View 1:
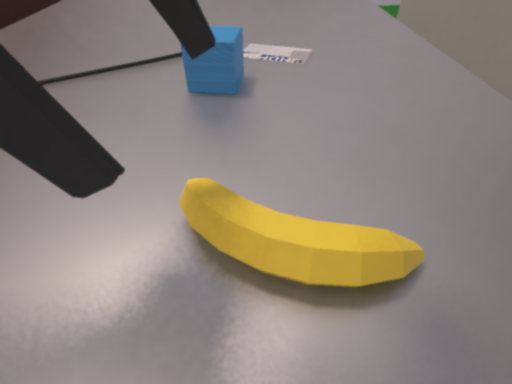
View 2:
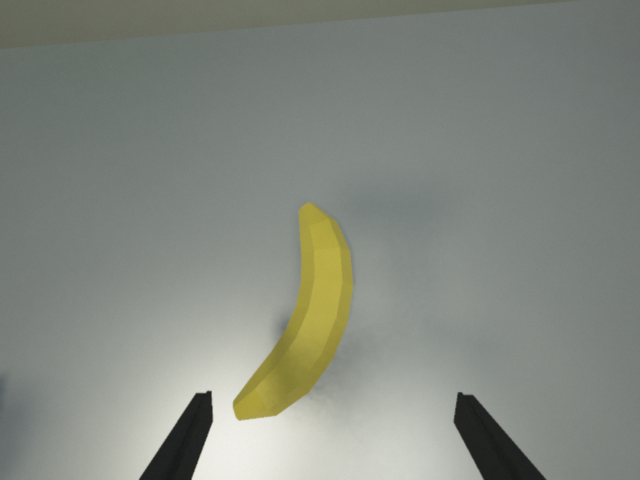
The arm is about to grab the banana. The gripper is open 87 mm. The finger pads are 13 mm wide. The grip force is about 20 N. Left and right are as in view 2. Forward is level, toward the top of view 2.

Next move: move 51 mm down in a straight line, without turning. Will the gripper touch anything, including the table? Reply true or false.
false
